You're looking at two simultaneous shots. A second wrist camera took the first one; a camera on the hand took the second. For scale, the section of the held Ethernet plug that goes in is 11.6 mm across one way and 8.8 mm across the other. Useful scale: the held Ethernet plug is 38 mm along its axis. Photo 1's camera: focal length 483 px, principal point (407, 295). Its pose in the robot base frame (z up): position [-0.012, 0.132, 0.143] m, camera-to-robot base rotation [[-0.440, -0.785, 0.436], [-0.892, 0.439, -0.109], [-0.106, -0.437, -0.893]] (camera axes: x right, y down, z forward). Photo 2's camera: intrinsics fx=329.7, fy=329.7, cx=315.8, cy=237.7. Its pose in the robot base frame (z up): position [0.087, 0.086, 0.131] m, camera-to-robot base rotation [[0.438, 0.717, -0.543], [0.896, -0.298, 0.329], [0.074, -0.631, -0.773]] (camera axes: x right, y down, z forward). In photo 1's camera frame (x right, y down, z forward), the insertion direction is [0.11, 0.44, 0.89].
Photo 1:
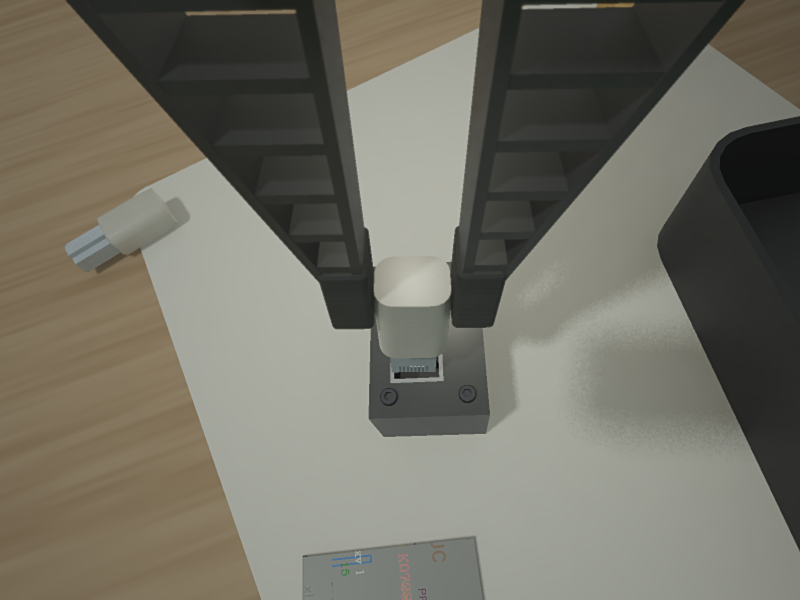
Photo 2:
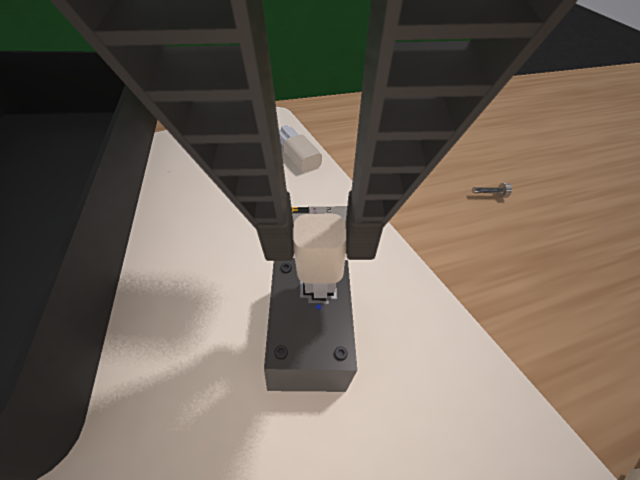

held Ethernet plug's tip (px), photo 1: (413, 361)
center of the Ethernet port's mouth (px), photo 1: (416, 365)
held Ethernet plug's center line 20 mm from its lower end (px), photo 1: (412, 324)
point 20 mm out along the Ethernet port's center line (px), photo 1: (408, 339)
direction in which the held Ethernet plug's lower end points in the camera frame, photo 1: [0.02, 0.54, 0.84]
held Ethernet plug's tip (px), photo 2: (320, 285)
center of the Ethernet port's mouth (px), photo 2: (318, 287)
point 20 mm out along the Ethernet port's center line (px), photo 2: (322, 258)
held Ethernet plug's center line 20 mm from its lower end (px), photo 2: (320, 260)
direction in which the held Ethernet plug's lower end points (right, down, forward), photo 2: [0.02, 0.54, 0.84]
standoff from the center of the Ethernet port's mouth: 2.7 mm
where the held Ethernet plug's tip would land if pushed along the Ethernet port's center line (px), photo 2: (319, 288)
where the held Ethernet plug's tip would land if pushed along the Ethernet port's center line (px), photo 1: (414, 364)

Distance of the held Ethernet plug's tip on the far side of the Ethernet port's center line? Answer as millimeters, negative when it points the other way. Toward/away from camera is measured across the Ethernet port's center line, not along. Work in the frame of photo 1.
0.5

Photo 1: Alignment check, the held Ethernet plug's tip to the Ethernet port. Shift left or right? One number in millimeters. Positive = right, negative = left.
0.5

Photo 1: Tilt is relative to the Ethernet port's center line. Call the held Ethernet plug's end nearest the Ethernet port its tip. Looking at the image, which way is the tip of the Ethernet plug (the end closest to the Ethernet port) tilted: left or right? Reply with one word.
left

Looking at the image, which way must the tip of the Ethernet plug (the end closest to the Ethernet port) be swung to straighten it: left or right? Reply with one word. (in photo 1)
right

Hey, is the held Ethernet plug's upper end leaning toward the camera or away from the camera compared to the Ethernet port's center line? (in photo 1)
away
